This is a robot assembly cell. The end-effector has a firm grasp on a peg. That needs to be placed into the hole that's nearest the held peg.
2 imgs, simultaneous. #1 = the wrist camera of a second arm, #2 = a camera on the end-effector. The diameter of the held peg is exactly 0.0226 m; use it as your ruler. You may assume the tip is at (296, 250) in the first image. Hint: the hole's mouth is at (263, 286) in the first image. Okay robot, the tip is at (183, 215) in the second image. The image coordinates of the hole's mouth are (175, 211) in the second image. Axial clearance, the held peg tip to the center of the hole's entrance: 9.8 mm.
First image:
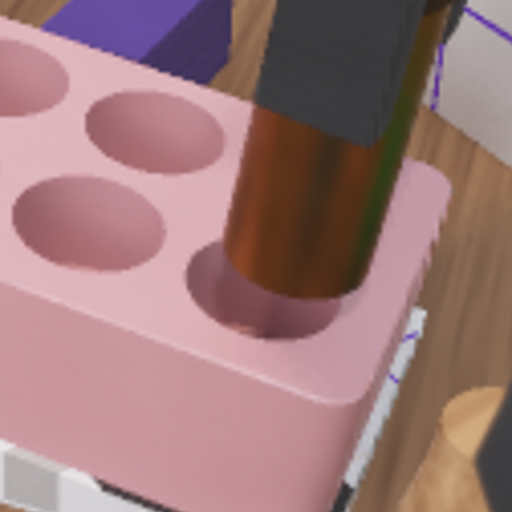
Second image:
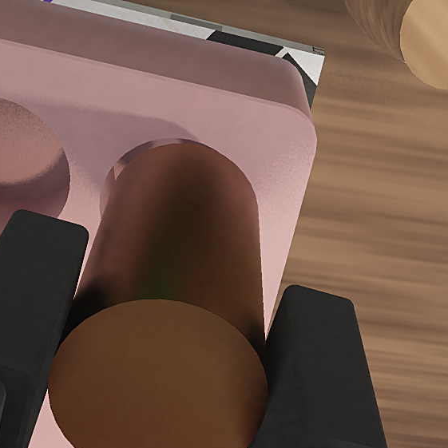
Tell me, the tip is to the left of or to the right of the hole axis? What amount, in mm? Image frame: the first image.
3.4 mm right

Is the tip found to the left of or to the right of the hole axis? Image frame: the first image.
Right

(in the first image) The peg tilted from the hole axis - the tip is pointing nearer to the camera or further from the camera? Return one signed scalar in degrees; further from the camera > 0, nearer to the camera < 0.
0

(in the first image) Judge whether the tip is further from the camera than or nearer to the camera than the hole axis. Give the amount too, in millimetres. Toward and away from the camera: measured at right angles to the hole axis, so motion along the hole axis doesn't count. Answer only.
1.6 mm nearer
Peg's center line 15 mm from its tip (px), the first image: (317, 171)
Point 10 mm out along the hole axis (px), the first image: (276, 237)
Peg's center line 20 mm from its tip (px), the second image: (175, 273)
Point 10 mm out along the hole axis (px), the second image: (171, 236)
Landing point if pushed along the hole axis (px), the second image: (186, 192)
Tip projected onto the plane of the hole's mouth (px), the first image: (283, 299)
